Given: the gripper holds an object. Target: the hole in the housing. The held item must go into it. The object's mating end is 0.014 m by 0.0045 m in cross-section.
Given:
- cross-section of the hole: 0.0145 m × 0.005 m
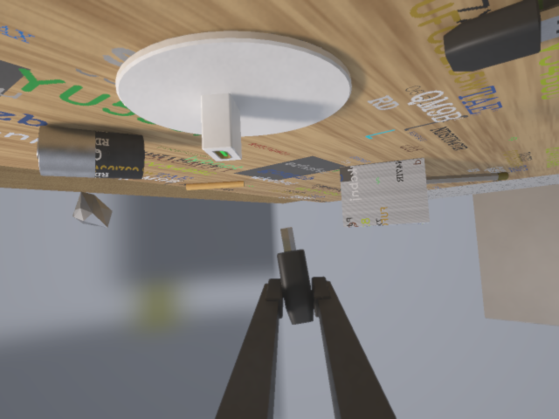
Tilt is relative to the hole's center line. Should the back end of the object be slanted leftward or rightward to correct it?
It should be slanted leftward.
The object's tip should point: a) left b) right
b
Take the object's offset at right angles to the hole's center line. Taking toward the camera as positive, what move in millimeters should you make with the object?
-18.3 mm
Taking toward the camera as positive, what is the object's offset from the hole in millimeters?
18.3 mm
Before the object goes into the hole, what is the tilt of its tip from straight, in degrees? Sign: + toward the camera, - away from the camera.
-6°
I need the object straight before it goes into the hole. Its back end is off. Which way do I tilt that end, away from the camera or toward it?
Away from the camera.
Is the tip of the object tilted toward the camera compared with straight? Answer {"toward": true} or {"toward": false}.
{"toward": false}
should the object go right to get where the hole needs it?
no
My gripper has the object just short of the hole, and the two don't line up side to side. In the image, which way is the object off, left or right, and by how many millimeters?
Right, 24.8 mm
